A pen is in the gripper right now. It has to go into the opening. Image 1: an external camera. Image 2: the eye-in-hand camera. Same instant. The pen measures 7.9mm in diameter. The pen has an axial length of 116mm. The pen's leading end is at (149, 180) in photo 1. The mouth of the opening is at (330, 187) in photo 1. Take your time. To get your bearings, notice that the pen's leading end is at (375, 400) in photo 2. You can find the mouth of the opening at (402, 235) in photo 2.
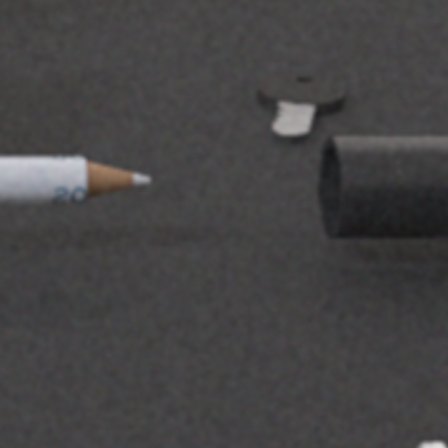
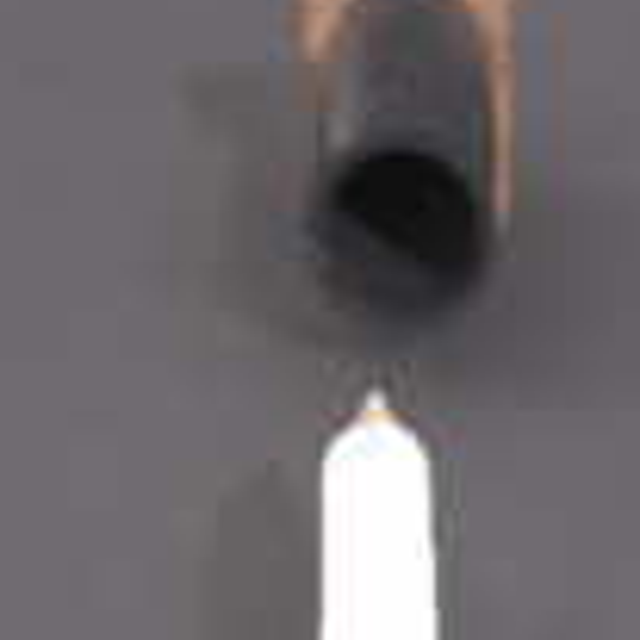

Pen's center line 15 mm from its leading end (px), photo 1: (65, 180)
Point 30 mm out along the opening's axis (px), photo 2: (394, 396)
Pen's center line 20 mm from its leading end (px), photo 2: (377, 528)
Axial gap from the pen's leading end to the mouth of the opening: 32 mm
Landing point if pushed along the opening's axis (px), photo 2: (385, 225)
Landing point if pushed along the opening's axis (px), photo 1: (328, 179)

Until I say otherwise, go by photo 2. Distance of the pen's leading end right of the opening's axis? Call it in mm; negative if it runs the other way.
-2

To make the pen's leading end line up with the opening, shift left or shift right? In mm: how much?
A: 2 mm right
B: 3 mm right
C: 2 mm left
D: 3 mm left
A

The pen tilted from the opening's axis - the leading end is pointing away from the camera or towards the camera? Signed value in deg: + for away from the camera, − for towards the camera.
1

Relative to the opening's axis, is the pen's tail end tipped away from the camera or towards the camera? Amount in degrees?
1° towards

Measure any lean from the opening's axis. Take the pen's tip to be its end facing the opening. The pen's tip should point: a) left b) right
b

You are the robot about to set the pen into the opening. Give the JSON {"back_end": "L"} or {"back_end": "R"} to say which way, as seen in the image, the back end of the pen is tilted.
{"back_end": "R"}
